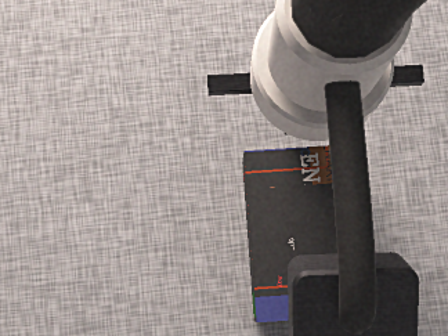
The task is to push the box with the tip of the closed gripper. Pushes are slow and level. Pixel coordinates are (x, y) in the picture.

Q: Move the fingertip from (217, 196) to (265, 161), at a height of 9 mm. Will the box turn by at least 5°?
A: Yes
